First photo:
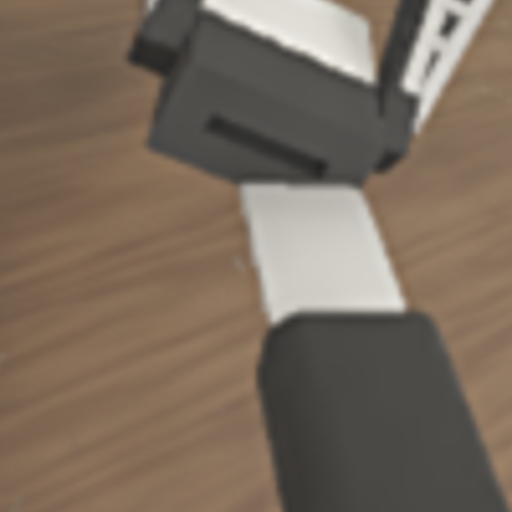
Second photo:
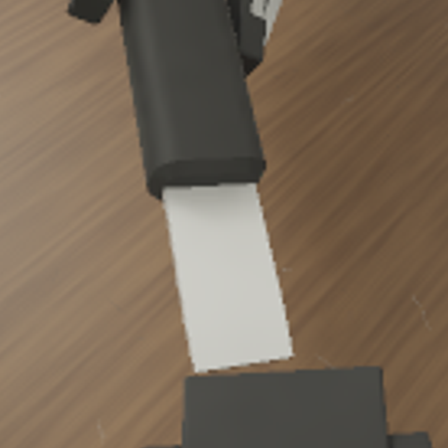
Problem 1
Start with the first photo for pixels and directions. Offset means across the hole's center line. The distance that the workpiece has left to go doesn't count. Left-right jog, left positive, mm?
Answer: 5 mm
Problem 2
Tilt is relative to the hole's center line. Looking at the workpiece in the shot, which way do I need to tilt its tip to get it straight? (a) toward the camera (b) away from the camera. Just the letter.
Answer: b
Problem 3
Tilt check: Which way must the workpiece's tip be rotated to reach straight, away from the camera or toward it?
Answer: The tip must be rotated 5° away from the camera.
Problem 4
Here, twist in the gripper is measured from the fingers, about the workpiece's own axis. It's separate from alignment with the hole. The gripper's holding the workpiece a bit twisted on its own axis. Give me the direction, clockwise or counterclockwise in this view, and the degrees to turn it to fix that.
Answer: Counterclockwise, 15°
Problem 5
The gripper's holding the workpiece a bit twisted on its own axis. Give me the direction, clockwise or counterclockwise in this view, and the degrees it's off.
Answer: Clockwise, 15°
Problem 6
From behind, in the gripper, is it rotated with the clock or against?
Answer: with
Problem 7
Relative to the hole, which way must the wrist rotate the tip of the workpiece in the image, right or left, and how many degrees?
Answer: Right, 9 degrees
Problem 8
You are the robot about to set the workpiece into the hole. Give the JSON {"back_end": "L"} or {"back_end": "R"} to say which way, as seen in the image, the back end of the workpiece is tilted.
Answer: {"back_end": "R"}
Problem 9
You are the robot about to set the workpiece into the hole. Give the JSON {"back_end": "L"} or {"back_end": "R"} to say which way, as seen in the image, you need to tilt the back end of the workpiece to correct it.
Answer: {"back_end": "L"}
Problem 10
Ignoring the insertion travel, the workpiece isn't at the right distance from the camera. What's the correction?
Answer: Bring it closer to the camera.
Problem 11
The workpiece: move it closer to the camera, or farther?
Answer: Closer
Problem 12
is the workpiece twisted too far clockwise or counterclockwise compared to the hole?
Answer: counterclockwise
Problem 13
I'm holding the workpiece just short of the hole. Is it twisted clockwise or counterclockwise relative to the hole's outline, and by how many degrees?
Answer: Counterclockwise, 17 degrees.
